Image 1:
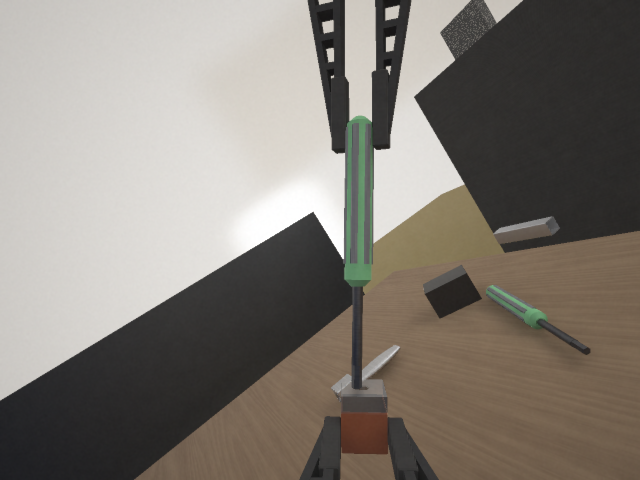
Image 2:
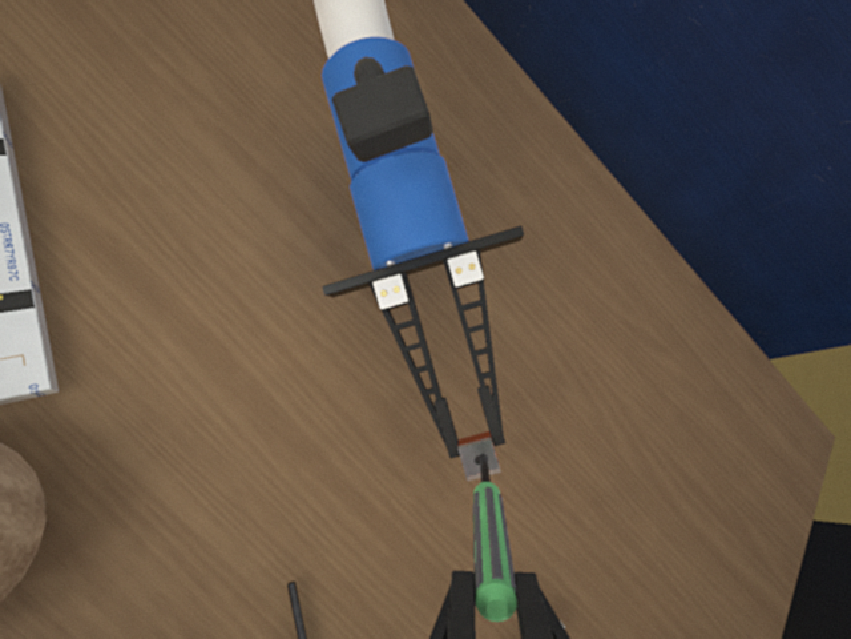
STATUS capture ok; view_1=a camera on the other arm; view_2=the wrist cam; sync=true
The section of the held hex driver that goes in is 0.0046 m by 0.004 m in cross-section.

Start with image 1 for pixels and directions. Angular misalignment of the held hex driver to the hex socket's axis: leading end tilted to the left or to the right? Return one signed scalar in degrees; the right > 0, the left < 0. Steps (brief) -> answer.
Leading end at (356, 388)
50 mm back along its center line: (358, 273)
If it were straight, that would be at (355, 273)
The difference has a component of 2.5 px to the right
At about 2.25 px/mm, that's 2.5 / 2.25 = 1.1 mm
Its rear end leans asin(1.1 / 50) = 1° that way, so its leading end points to the left
Answer: -1
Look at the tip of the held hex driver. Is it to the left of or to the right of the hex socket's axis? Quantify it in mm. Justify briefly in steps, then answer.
Leading end at (356, 388), hex socket at (362, 387)
Gap along the axis ≈ 0.3 mm
Pushed straight in, it lands at (356, 388)
Its miss has a component of 6.3 px to the left
Scale that way ≈ 2.28 px/mm
Offset = 6.3 / 2.28 = 2.8 mm
Answer: left, 2.8 mm
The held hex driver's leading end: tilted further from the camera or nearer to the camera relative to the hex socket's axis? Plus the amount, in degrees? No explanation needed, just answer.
nearer, 5°
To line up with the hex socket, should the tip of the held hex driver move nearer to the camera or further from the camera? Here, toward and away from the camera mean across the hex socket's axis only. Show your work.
Image 1: leading end at (356, 388), hex socket at (362, 387)
Image 2: leading end at (483, 457), hex socket at (479, 460)
Let g be the gap along the axis, d the offset away from image 1's camera, and s the offset to the right in image 1
s ≈ -2.8 mm
In image 1 it looks -0.2 mm out along the axis: 0.92 g + 0.38 d = -0.2
In image 2 it looks -1.7 mm out along the axis: 0.27 g + 0.95 d + 0.17 s = -1.7
Solving: g = 0.4 mm, d = -1.4 mm
Answer: further
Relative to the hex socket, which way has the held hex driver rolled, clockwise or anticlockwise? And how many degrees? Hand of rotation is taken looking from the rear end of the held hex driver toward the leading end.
Can't tell exactly from this view: probably between 20° clockwise and 17° anticlockwise. A closer look or another angle would help.
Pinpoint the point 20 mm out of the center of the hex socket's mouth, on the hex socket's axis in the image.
(362, 342)
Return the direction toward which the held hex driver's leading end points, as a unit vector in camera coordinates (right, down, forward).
[-0.02, 1.00, -0.09]
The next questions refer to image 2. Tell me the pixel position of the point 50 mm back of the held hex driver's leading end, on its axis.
(487, 497)
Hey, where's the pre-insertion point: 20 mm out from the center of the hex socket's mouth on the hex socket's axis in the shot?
(480, 471)
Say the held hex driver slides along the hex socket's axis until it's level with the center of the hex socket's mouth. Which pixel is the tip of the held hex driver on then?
(483, 456)
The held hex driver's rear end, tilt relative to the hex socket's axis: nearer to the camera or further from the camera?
further
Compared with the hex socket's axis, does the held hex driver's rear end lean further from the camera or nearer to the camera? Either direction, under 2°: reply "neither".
further
